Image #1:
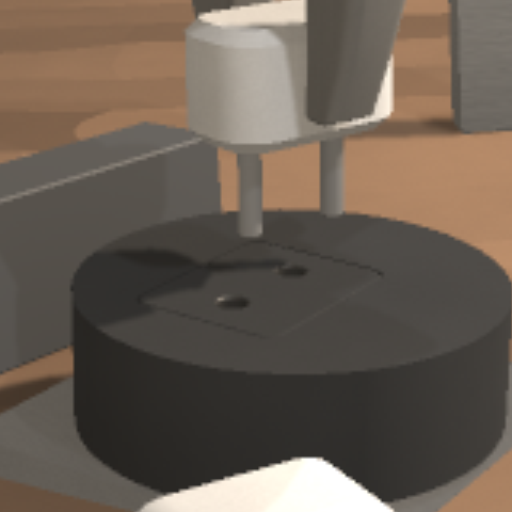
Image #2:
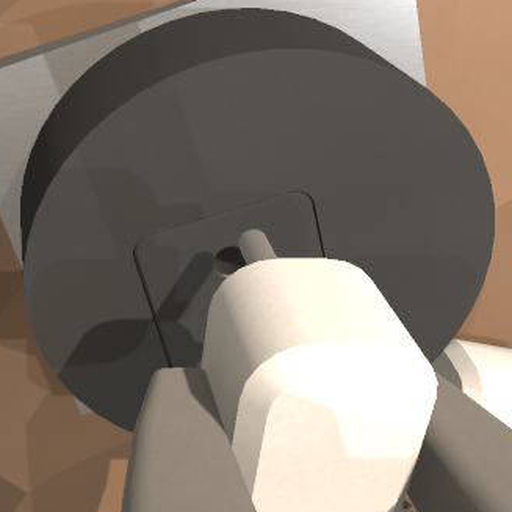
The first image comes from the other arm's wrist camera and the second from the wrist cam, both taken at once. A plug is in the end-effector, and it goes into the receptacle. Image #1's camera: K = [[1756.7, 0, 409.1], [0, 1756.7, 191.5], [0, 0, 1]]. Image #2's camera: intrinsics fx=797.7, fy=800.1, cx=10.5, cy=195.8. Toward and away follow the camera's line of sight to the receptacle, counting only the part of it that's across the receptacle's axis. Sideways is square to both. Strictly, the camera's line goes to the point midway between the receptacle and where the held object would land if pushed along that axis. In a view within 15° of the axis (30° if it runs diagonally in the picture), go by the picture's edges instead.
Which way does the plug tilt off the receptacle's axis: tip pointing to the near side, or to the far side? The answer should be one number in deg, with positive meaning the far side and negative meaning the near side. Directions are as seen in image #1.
-1
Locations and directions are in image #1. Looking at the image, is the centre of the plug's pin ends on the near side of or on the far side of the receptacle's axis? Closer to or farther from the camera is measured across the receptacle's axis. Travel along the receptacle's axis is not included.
far side
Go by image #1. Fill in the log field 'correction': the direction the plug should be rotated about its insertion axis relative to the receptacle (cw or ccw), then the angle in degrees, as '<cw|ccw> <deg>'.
ccw 19
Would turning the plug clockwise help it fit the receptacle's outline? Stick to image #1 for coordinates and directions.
No.
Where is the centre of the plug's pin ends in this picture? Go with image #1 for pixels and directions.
(292, 224)
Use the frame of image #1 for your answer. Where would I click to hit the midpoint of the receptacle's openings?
(262, 286)
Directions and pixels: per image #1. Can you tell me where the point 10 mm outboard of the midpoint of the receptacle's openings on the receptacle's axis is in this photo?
(263, 235)
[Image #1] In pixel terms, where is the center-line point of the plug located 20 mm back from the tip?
(291, 121)
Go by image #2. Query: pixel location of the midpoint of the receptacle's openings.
(242, 305)
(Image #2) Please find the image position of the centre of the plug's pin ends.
(243, 290)
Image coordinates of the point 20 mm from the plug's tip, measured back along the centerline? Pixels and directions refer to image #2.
(278, 371)
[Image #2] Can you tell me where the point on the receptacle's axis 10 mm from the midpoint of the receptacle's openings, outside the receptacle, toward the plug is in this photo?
(258, 339)
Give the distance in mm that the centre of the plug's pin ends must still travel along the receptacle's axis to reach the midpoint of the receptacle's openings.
9.1 mm
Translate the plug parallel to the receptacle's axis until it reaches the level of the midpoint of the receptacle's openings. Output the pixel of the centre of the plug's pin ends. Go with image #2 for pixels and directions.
(229, 261)
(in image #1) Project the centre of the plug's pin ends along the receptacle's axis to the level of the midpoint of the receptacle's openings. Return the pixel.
(291, 270)
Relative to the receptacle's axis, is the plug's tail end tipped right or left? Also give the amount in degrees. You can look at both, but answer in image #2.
2° left
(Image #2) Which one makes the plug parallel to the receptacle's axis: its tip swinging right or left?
left
